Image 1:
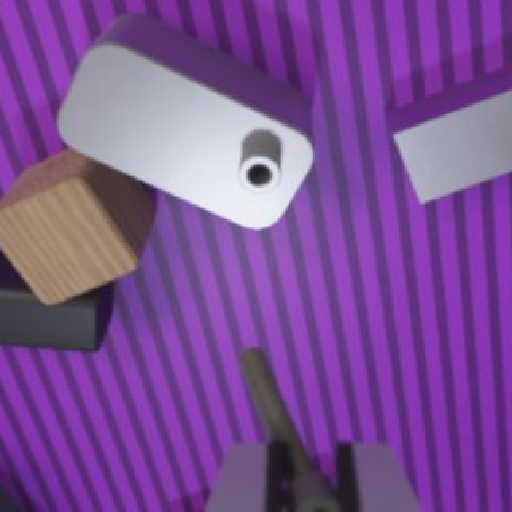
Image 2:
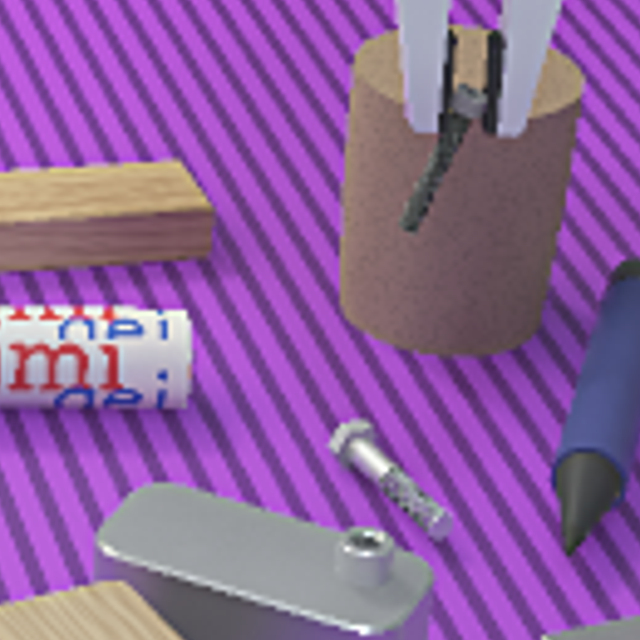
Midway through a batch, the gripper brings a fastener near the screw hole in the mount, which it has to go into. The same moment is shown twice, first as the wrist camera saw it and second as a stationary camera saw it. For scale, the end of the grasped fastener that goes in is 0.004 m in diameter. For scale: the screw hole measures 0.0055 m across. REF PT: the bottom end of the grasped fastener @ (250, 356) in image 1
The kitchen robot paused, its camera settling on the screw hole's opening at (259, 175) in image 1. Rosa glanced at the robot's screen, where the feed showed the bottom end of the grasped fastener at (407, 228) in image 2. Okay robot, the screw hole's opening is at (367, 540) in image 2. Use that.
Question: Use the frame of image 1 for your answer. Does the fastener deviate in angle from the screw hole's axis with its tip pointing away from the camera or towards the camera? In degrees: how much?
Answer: 3 deg away
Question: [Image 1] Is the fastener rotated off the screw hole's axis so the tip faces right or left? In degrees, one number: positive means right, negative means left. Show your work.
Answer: Tip at (250, 356)
20 mm back along its center line: (294, 462)
If it were straight, that would be at (243, 472)
The difference has a component of 50.9 px right
At about 8.18 px/mm, that's 50.9 / 8.18 = 6.2 mm
Its rear end leans asin(6.2 / 20) = 18° that way, so its tip points left
Answer: -18
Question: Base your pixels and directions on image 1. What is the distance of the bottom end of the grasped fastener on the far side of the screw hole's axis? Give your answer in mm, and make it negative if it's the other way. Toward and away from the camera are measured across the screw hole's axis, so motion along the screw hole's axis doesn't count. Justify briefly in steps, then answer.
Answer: Image 1: tip at (250, 356), screw hole at (259, 175)
Image 2: tip at (407, 228), screw hole at (367, 540)
Let g be the gap along the axis, d the offset away from image 1's camera, and s the offset to the right in image 1
s ≈ 0.8 mm
In image 1 it looks 26.9 mm out along the axis: 0.46 g + 0.89 d = 26.9
In image 2 it looks 55.2 mm out along the axis: 0.86 g - 0.51 d + 0.05 s = 55.2
Solving: g = 62.8 mm, d = -2.2 mm
Answer: -2.2
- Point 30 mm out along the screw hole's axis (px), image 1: (254, 246)
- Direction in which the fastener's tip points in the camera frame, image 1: [-0.31, -0.36, 0.88]
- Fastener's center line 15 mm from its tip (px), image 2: (442, 156)
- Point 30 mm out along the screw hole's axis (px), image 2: (384, 397)
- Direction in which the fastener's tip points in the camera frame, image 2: [-0.35, 0.85, 0.39]
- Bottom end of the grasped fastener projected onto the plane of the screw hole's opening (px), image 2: (371, 534)
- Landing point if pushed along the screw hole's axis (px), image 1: (263, 167)
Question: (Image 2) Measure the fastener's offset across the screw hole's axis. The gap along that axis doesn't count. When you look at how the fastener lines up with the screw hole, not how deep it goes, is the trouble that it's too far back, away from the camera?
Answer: Yes
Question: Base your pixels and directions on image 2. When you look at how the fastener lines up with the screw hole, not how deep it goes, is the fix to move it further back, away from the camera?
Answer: No
